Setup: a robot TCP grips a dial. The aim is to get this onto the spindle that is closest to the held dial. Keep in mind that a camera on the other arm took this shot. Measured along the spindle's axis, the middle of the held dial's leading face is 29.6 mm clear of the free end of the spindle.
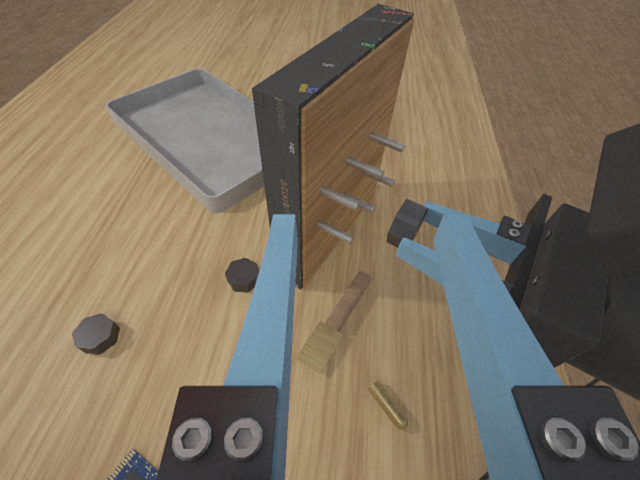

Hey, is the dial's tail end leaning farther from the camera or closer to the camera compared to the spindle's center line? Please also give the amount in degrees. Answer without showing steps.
0 degrees
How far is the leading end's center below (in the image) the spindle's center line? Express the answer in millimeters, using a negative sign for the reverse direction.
-3
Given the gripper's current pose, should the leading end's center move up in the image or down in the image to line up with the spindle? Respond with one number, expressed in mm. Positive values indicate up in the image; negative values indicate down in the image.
-3
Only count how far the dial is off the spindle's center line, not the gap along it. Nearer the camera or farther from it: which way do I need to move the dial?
Farther from it.
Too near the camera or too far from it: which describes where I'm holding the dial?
Too near the camera.
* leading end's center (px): (397, 220)
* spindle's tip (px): (357, 206)
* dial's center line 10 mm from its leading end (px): (411, 226)
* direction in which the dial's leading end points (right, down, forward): [-0.85, -0.45, 0.29]
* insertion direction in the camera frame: [-0.85, -0.45, 0.29]
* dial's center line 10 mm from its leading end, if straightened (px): (411, 226)
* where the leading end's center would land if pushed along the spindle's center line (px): (356, 201)
